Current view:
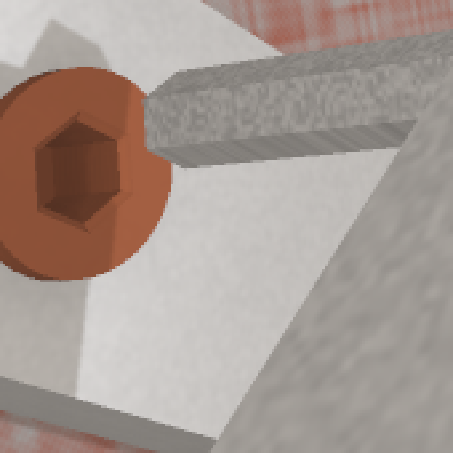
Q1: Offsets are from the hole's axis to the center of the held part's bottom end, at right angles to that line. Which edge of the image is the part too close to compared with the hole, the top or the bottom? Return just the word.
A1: top
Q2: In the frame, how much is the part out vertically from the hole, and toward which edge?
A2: 2.4 mm, toward the top edge
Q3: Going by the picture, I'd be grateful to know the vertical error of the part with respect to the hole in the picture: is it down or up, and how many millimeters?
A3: Up, 2.4 mm
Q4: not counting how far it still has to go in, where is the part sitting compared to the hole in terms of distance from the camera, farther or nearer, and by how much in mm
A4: farther, 1.4 mm
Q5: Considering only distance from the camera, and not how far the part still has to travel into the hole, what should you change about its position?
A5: Move it closer to the camera
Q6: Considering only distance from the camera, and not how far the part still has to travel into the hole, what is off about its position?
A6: It is too far from the camera
